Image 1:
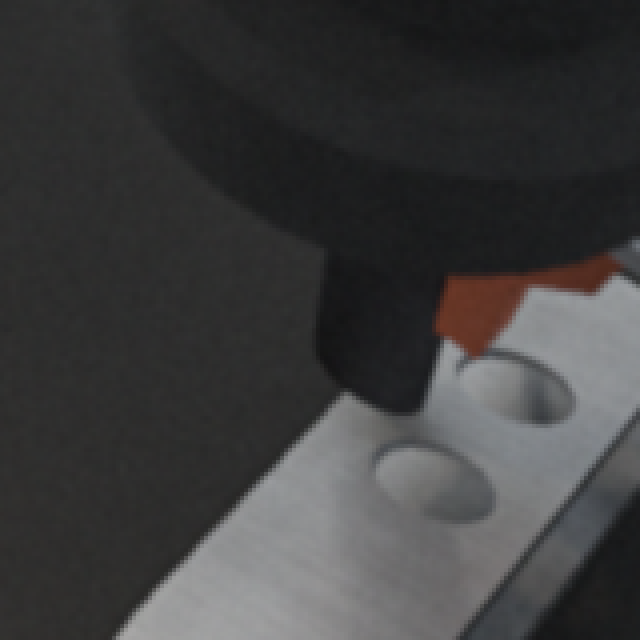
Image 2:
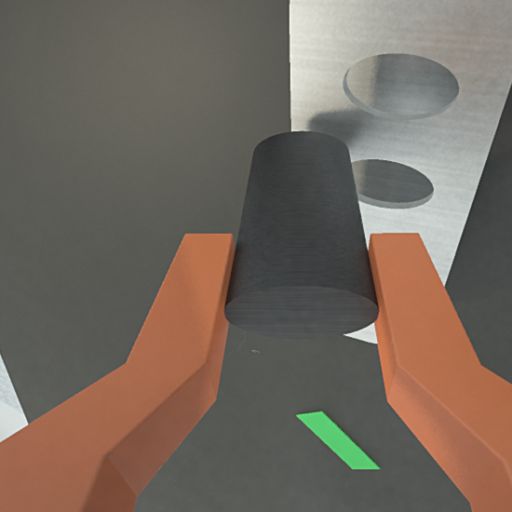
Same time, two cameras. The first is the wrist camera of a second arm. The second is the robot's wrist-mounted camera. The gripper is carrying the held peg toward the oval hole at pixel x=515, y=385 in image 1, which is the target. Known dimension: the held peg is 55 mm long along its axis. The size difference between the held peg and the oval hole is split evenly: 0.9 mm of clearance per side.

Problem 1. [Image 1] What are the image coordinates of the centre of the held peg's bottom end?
(370, 370)
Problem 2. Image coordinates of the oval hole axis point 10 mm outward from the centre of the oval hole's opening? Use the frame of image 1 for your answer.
(509, 353)
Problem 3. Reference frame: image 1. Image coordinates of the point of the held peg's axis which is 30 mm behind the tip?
(386, 293)
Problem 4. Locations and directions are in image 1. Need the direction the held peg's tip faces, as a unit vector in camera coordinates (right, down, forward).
[-0.27, 0.46, 0.85]
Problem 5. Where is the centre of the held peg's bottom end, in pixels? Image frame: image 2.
(301, 154)
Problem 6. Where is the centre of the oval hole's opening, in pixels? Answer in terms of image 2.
(398, 88)
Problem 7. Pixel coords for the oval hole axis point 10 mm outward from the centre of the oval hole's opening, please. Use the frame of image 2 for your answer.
(389, 103)
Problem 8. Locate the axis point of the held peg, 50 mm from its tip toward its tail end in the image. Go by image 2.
(301, 292)
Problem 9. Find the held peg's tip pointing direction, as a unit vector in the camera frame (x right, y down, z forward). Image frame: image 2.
[0.02, -0.68, 0.73]
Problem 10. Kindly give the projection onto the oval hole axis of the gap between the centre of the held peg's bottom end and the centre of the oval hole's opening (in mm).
8.4 mm
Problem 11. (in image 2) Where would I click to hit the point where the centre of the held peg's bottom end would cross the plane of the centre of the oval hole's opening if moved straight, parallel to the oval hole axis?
(311, 141)
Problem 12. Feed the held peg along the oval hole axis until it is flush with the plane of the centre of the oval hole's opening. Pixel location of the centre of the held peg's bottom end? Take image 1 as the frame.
(378, 397)
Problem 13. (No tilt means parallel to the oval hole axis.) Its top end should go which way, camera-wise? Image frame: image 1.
Away from the camera.
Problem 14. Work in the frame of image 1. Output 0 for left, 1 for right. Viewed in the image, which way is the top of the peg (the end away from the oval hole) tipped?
1
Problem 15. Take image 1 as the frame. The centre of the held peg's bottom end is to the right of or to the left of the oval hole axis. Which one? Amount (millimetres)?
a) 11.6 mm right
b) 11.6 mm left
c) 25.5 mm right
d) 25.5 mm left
d
